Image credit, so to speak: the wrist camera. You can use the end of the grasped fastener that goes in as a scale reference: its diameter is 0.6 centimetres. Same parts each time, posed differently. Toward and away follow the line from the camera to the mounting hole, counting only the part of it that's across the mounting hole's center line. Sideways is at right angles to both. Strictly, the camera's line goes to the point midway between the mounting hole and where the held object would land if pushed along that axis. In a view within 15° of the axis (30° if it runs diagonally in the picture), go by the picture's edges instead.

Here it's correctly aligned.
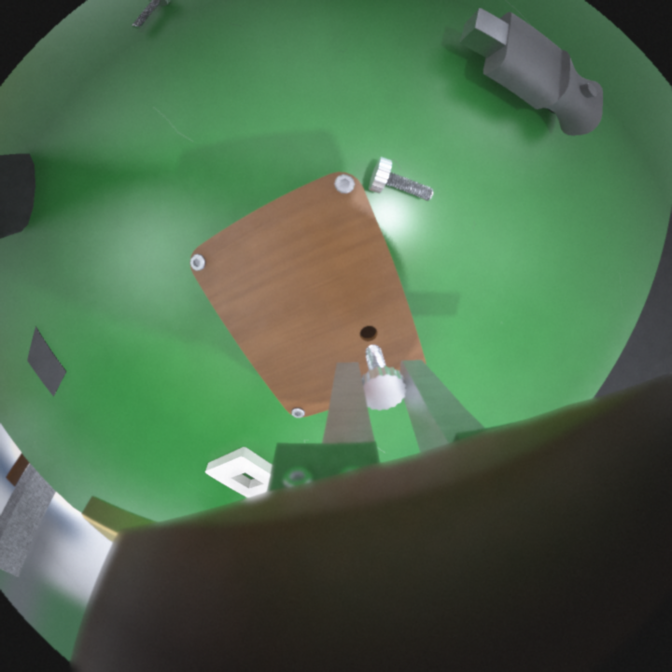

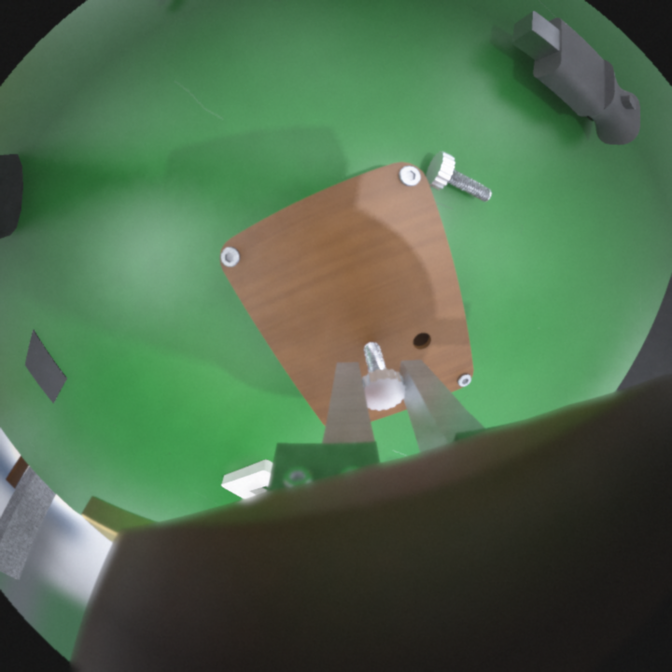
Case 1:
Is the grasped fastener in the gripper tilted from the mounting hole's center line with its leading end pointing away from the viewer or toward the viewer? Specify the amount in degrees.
5.2° toward
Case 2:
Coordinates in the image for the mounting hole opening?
[422, 341]
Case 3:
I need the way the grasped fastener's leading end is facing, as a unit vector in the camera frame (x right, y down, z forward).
[-0.05, -0.56, 0.82]
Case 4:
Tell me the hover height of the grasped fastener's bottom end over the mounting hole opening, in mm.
1.9

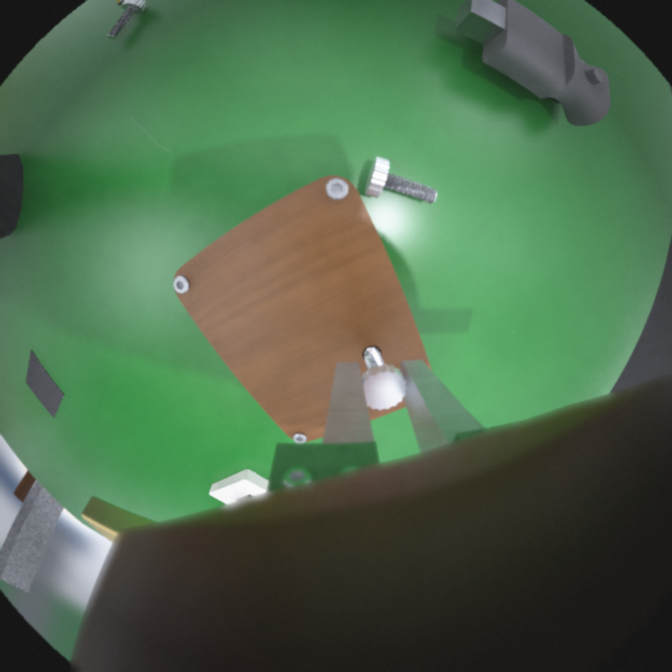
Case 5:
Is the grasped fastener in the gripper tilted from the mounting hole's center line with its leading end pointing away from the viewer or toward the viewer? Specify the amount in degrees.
3.1° away
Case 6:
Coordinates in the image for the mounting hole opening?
[371, 354]
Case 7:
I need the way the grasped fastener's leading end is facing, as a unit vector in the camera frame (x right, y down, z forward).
[-0.04, -0.42, 0.91]
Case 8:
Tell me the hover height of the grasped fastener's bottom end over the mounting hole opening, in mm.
1.1

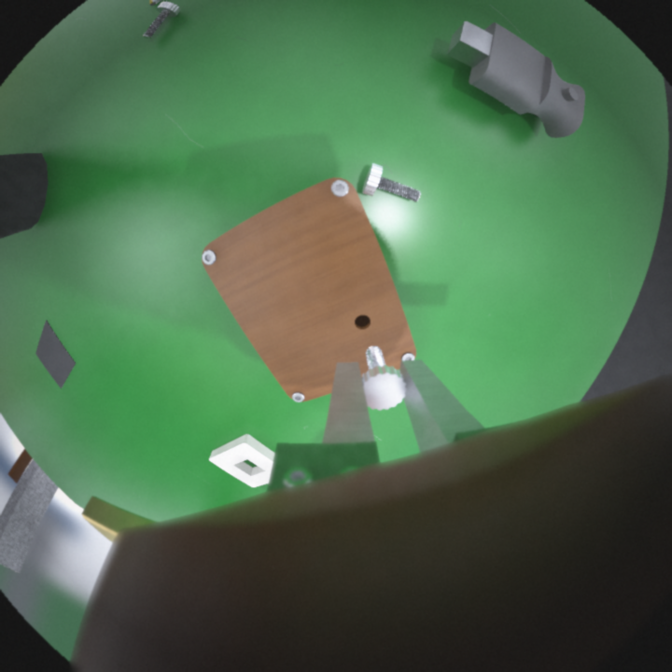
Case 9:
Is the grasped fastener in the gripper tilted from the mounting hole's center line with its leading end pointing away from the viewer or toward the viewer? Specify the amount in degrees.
2.3° away
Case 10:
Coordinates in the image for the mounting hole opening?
[362, 322]
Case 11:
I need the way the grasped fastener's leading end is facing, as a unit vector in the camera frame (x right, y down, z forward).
[0.00, -0.46, 0.89]
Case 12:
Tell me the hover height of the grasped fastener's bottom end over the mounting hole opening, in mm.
26.3

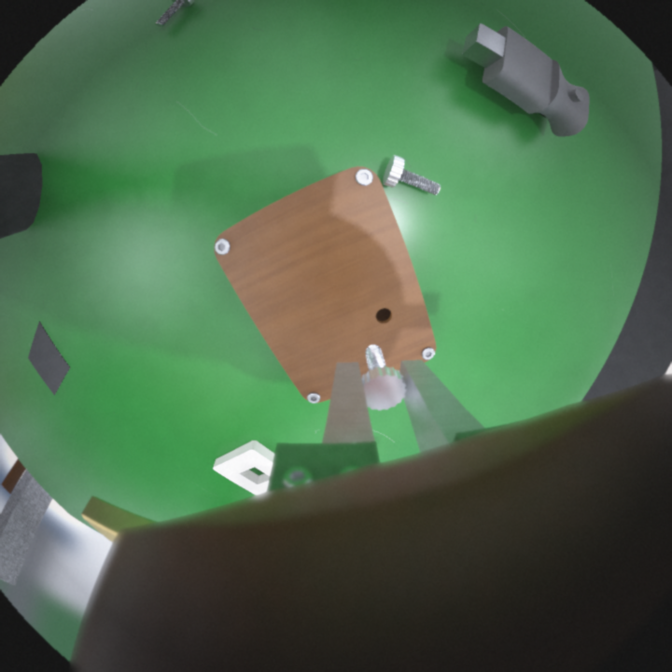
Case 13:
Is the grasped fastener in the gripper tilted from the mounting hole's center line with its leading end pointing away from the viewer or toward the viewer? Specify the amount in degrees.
0.9° toward
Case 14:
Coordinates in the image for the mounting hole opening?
[384, 315]
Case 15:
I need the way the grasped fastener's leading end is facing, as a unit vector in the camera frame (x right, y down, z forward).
[-0.01, -0.49, 0.87]
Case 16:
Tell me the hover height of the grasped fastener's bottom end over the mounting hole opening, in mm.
22.9

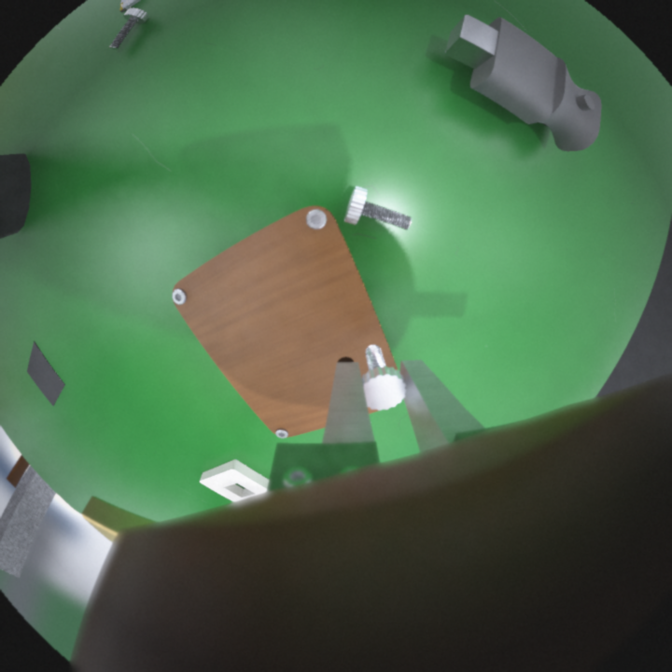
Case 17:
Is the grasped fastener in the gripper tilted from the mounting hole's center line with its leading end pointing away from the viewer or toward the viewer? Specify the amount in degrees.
0.0°
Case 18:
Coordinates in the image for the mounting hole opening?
[345, 364]
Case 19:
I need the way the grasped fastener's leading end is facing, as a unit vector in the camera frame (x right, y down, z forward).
[-0.01, -0.49, 0.87]
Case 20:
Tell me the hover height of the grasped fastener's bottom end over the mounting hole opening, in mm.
9.5

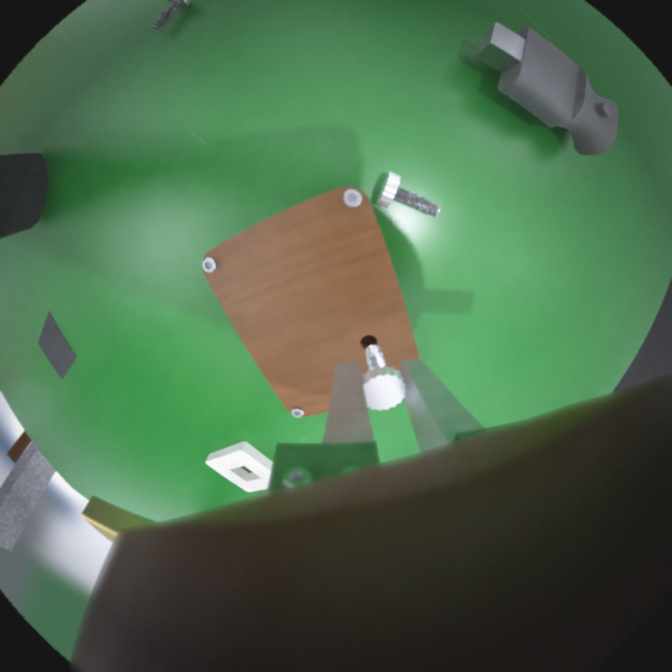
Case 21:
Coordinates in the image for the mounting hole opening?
[369, 342]
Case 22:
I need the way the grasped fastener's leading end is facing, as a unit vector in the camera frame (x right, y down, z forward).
[-0.01, -0.49, 0.87]
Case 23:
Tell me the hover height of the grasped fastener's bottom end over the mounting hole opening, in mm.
15.5

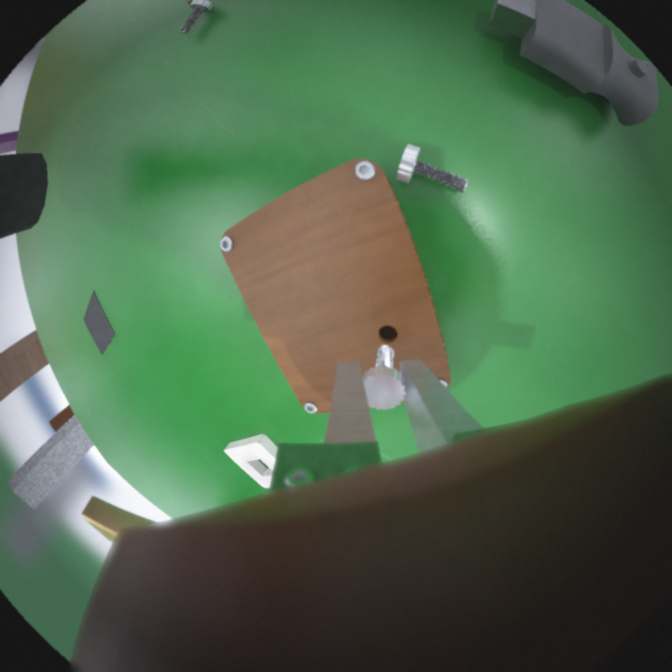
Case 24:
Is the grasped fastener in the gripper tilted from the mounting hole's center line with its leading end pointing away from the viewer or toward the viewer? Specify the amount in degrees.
1.2° toward
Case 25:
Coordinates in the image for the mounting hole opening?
[387, 334]
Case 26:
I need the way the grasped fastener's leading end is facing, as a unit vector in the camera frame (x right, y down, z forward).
[0.20, -0.48, 0.85]
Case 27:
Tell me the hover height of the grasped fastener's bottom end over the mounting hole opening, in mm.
5.0
